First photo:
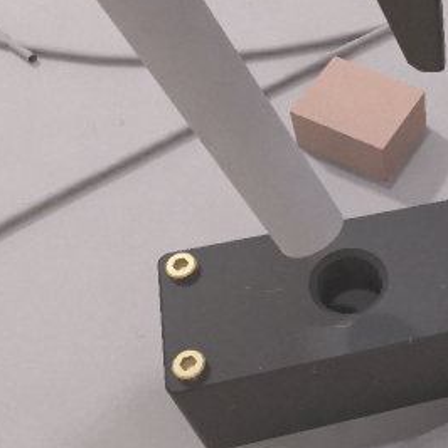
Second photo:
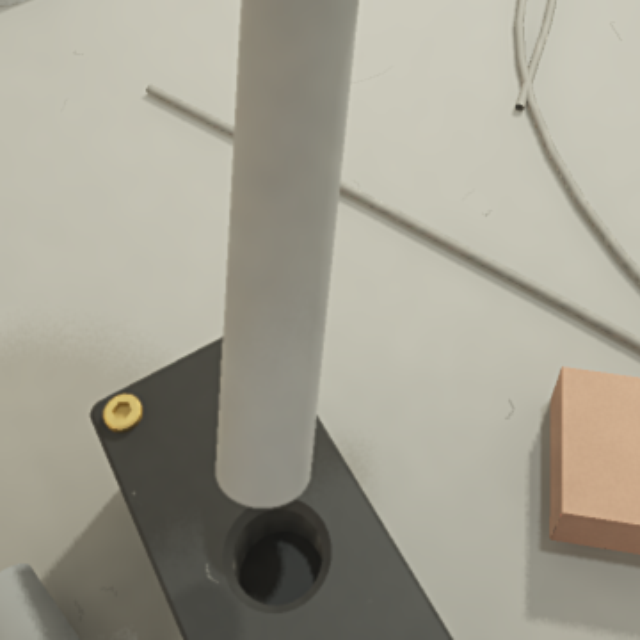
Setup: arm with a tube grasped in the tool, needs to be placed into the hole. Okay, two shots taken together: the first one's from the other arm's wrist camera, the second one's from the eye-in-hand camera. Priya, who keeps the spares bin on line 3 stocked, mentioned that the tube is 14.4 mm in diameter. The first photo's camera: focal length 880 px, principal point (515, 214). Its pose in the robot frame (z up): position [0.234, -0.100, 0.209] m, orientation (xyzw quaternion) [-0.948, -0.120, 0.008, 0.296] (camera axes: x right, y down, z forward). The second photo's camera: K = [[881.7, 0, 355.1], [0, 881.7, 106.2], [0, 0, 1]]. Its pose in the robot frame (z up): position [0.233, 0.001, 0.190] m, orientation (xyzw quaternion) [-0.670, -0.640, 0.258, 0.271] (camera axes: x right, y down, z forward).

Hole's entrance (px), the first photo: (348, 281)
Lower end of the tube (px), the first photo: (311, 231)
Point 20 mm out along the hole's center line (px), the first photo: (339, 233)
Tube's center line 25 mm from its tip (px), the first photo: (249, 141)
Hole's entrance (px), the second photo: (277, 552)
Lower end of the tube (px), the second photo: (263, 470)
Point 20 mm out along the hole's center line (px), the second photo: (268, 508)
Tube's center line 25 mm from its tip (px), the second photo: (274, 334)
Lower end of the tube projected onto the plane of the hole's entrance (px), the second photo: (272, 516)
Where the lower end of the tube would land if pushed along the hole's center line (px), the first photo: (323, 279)
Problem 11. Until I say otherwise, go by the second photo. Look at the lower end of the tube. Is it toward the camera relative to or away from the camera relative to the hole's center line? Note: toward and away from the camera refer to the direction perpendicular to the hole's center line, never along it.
Away
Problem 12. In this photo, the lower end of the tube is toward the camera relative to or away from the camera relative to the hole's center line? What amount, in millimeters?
6 mm away
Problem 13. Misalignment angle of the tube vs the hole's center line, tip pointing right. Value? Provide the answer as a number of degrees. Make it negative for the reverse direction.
-12
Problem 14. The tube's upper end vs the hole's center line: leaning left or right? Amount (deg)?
12° right
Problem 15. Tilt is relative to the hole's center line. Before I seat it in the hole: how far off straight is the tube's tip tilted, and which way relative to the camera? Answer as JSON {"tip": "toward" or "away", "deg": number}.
{"tip": "toward", "deg": 23}
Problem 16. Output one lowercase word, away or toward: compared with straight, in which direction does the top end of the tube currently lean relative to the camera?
away
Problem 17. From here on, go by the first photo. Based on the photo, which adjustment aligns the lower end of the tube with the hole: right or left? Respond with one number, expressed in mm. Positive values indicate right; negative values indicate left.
+5
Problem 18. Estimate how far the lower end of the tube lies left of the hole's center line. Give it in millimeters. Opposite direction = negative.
+5
